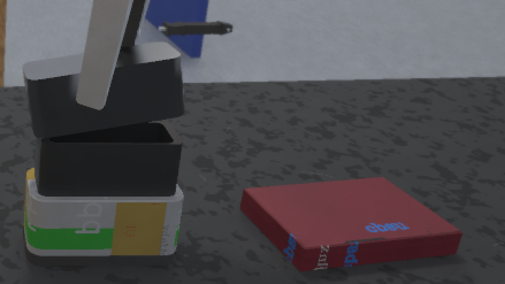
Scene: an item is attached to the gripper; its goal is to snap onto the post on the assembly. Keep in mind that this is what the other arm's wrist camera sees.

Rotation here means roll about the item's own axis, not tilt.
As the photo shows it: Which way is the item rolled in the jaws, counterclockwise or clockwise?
counterclockwise
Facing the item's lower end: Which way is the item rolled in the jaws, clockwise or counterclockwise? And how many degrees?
28° clockwise
